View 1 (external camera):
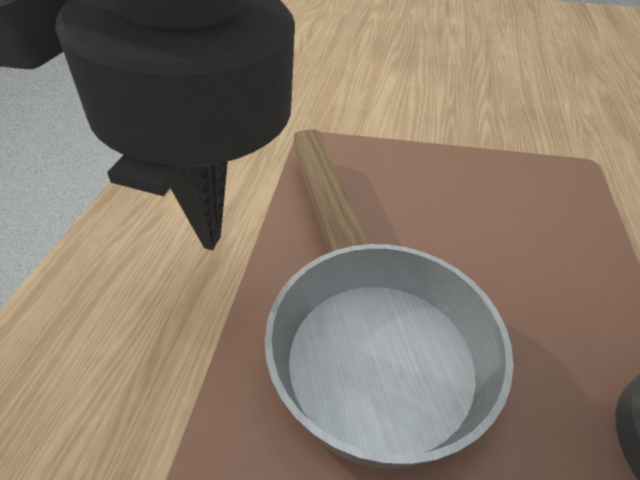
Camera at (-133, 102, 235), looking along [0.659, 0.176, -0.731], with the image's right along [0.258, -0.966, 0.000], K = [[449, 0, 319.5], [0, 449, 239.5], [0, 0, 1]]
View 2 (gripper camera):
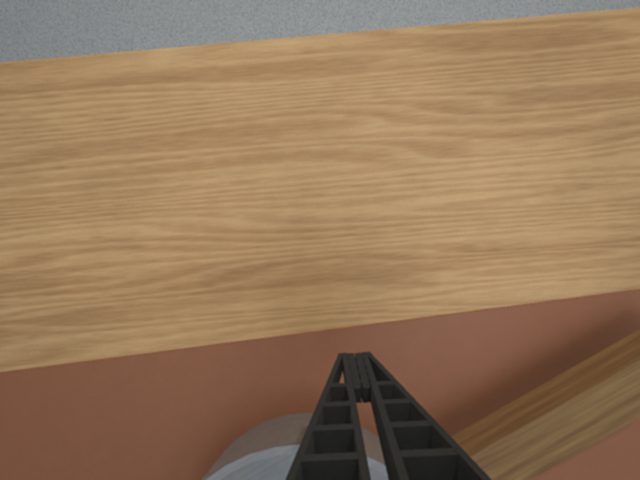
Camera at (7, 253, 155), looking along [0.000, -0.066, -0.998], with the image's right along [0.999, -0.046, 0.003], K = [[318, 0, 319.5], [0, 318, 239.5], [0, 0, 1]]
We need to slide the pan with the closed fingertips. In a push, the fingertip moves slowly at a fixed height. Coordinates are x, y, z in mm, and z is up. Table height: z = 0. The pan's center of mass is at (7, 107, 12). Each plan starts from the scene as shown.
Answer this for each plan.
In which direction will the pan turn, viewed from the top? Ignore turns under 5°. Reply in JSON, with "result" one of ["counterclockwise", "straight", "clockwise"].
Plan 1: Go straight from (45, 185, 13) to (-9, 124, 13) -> {"result": "counterclockwise"}
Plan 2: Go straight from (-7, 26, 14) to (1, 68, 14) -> {"result": "straight"}
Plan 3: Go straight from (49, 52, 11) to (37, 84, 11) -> {"result": "counterclockwise"}
